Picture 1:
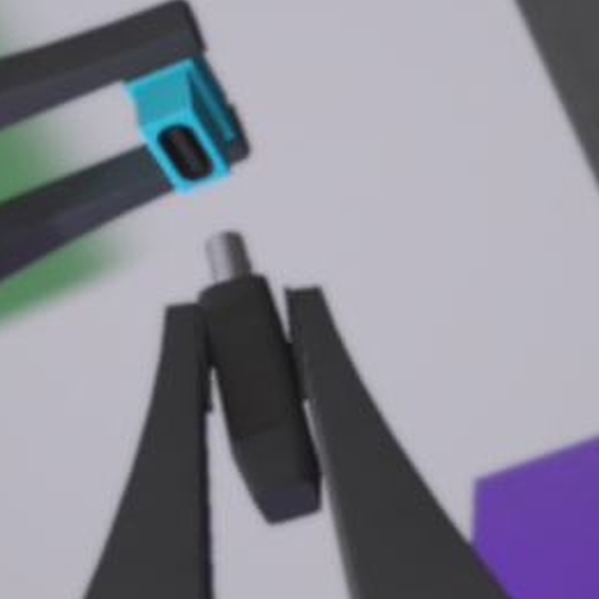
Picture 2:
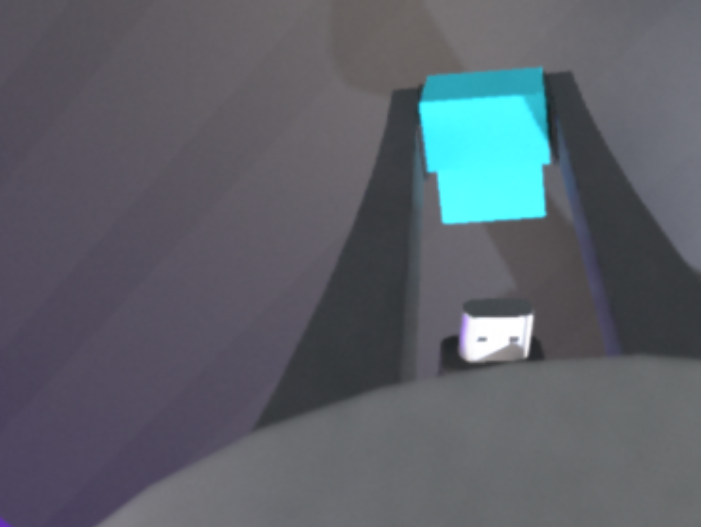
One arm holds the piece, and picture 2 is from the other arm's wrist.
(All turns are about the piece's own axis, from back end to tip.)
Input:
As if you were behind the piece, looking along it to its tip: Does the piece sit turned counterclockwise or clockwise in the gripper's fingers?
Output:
Counterclockwise
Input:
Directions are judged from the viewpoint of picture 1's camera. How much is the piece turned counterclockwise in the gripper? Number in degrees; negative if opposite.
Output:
7
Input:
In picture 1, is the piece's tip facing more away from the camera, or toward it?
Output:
Away
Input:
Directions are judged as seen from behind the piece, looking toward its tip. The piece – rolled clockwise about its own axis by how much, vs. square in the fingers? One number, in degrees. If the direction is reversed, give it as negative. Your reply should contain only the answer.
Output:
-7
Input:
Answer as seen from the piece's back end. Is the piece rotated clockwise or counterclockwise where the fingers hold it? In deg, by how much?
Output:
Counterclockwise, 7°
